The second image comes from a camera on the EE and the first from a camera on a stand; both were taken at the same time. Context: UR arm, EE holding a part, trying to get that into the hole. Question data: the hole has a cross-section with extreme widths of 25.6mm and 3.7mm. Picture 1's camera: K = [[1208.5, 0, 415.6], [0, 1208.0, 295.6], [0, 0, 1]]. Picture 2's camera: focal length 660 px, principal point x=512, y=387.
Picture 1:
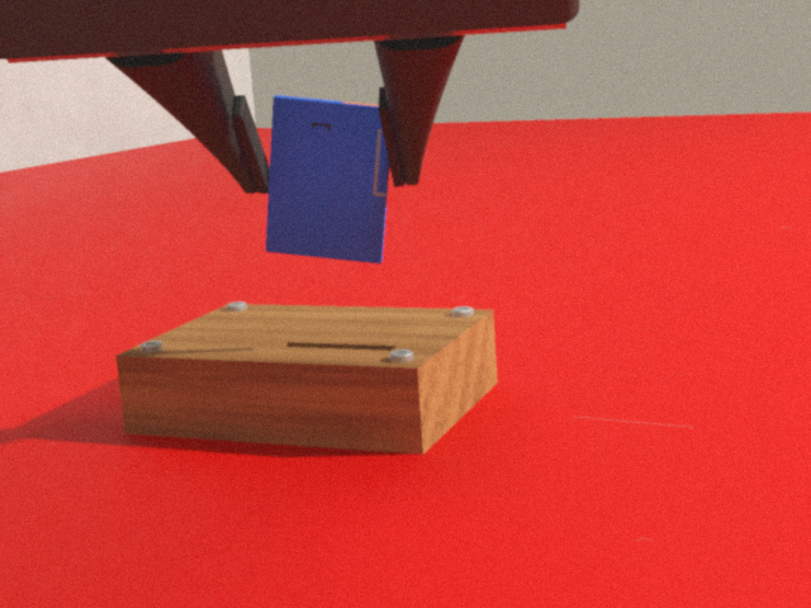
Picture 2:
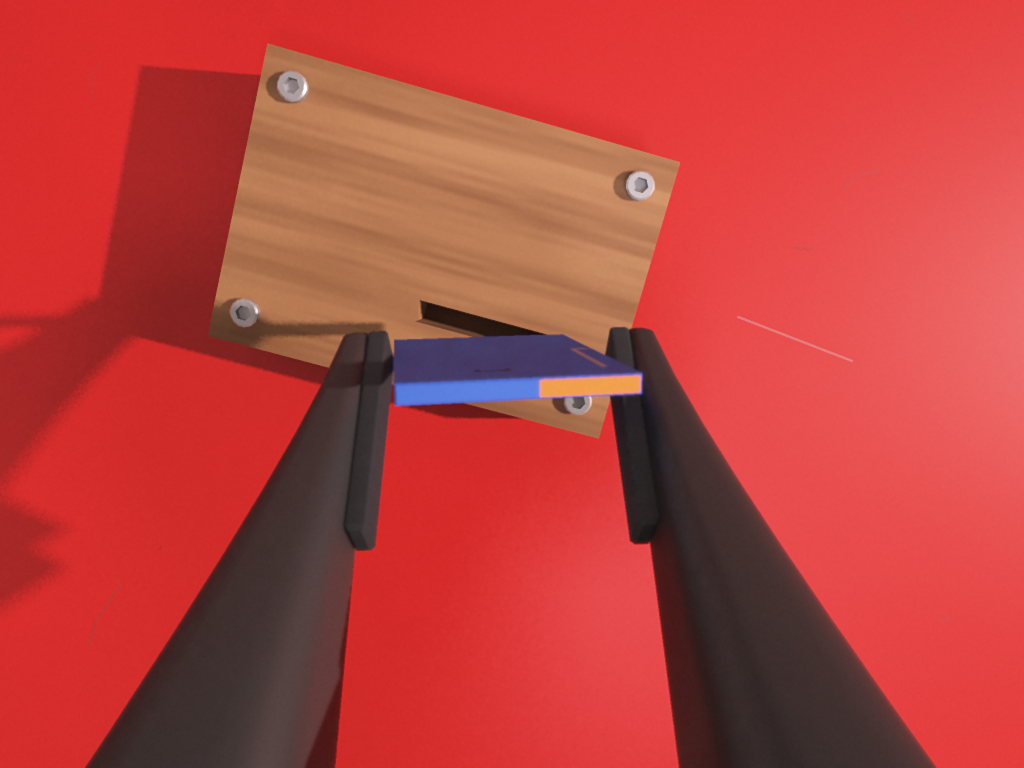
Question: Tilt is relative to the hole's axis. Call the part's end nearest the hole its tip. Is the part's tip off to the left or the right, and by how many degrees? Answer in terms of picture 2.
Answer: The left, 9°
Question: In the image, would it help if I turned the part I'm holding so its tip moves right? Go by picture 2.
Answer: Yes
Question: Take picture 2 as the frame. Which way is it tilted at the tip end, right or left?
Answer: left
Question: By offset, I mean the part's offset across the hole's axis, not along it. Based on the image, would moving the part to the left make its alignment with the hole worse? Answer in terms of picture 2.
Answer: Yes
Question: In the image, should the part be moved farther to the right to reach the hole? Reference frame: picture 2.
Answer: Yes
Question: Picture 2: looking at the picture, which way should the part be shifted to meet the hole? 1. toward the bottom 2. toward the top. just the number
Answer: 2
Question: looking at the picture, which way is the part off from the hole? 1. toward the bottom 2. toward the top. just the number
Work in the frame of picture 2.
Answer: 1
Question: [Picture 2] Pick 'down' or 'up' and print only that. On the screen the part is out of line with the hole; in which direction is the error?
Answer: down
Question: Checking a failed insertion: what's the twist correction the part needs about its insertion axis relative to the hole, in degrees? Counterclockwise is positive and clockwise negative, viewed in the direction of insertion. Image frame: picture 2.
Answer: -16°
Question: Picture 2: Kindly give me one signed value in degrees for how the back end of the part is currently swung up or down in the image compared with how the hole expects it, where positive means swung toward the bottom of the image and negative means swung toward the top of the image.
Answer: +3°
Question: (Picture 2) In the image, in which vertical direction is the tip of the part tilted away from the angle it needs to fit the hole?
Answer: Up
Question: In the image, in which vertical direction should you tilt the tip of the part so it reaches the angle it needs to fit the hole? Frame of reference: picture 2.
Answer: Down
